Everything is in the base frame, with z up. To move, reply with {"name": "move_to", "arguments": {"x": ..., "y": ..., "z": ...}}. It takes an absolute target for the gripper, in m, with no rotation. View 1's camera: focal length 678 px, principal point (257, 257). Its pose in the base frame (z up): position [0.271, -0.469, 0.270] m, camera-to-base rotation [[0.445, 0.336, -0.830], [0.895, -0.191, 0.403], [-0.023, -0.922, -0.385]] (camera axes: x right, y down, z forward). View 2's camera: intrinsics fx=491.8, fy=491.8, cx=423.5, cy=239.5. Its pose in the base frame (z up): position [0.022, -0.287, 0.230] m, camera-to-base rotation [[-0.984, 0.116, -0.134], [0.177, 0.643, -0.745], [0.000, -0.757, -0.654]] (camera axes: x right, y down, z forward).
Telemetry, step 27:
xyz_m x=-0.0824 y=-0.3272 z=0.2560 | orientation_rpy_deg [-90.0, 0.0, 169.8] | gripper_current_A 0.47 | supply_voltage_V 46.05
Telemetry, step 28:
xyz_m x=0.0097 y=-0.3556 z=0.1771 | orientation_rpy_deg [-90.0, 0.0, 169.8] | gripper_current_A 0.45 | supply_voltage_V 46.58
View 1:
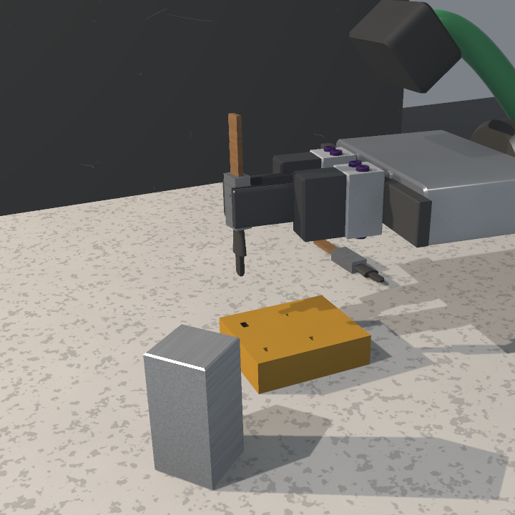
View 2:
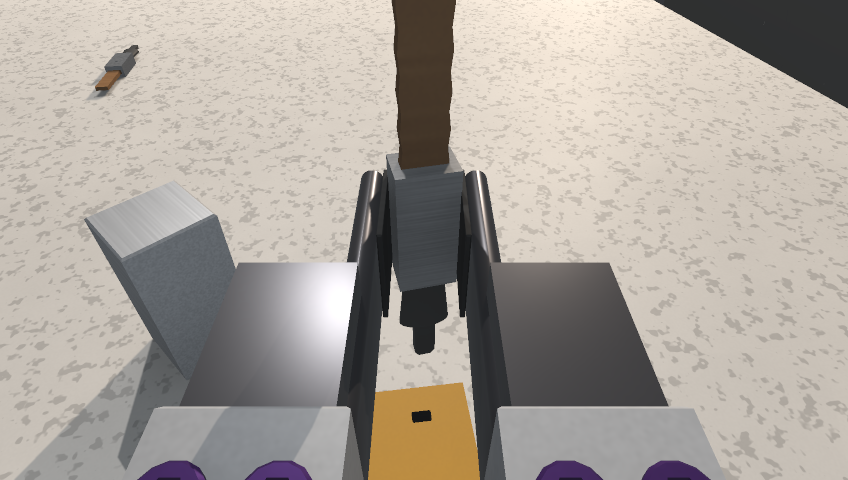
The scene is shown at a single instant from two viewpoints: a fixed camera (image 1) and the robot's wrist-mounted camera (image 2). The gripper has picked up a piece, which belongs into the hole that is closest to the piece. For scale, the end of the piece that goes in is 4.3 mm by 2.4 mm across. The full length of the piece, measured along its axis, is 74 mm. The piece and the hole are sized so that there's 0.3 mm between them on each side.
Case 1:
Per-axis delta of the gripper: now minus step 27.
x=0.0921 y=-0.0284 z=-0.0789
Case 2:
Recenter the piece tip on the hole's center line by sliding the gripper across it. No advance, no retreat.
{"name": "move_to", "arguments": {"x": 0.0104, "y": -0.3548, "z": 0.1771}}
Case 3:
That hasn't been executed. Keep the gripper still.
{"name": "move_to", "arguments": {"x": 0.0097, "y": -0.3556, "z": 0.1771}}
